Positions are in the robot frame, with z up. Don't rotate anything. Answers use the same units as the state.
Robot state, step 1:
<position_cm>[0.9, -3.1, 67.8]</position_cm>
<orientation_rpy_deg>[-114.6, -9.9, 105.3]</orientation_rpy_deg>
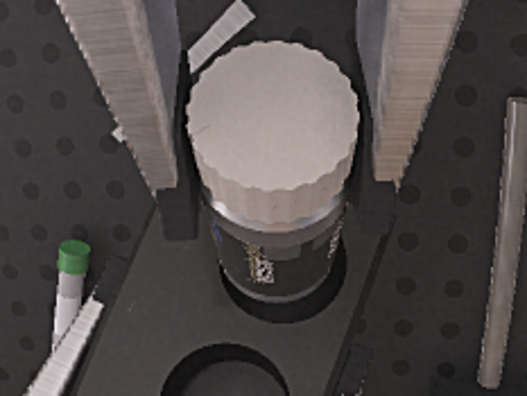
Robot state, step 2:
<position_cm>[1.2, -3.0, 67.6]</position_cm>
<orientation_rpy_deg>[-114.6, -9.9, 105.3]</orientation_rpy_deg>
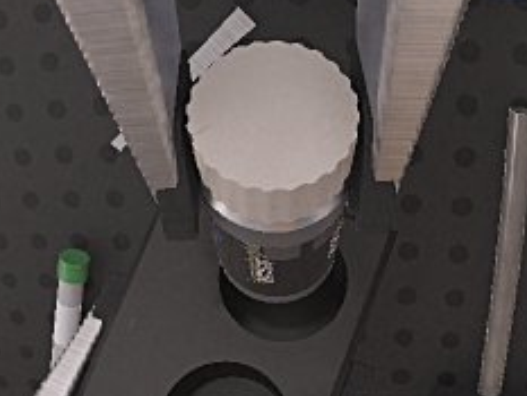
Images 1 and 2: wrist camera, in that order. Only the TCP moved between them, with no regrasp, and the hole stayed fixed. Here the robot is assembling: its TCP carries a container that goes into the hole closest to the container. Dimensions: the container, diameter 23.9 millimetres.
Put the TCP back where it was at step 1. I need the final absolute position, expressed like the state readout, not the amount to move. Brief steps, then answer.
Now at [1.2, -3.0, 67.6]
Move by [-0.3, -0.1, 0.2]
x: 1.2 - 0.3 = 0.9
y: -3.0 - 0.1 = -3.1
z: 67.6 + 0.2 = 67.8
=> [0.9, -3.1, 67.8]
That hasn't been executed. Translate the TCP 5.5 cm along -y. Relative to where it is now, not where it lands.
[0.0, -5.5, 0.0]
